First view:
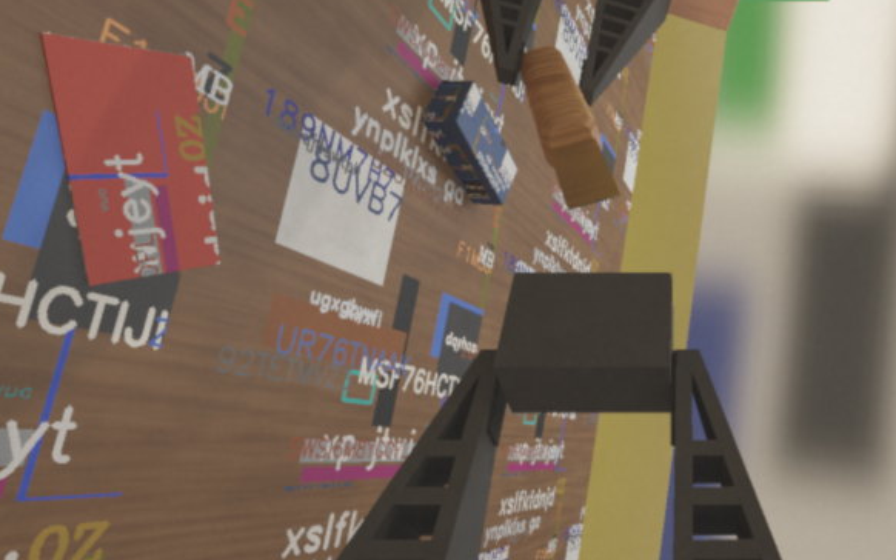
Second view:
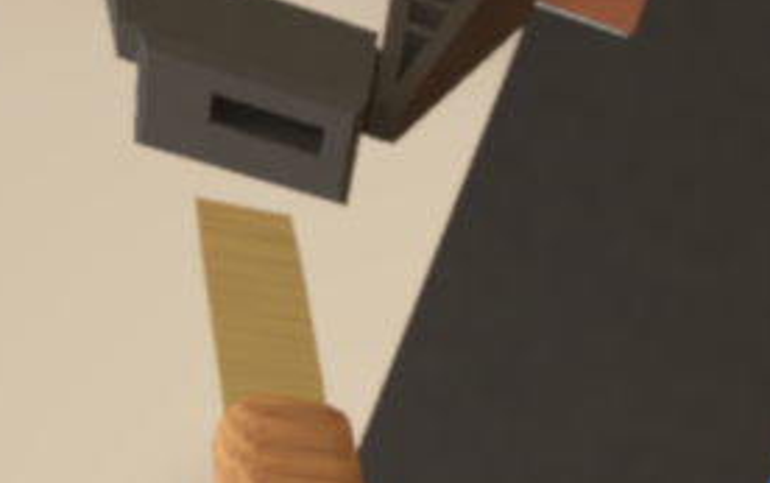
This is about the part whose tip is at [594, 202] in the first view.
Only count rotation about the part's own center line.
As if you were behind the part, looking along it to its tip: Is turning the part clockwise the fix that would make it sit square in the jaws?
no
